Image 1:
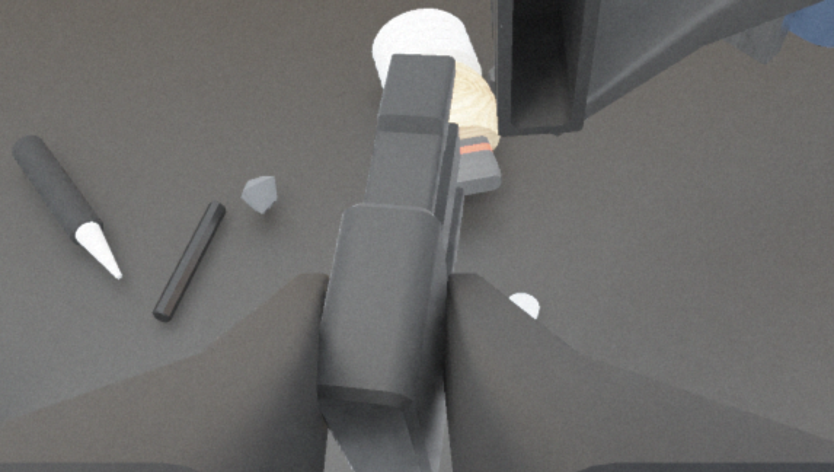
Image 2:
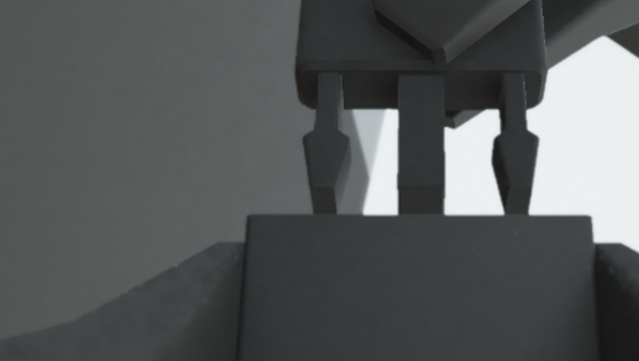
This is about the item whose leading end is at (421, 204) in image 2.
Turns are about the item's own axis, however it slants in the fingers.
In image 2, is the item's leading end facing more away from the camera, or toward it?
toward

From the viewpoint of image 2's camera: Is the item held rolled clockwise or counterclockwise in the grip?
clockwise

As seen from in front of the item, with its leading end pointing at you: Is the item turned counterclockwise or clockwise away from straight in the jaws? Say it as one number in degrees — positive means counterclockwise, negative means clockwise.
-6

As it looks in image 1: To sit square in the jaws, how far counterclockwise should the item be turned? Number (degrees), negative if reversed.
-6

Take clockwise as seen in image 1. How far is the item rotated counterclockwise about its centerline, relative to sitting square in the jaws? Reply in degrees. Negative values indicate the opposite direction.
6
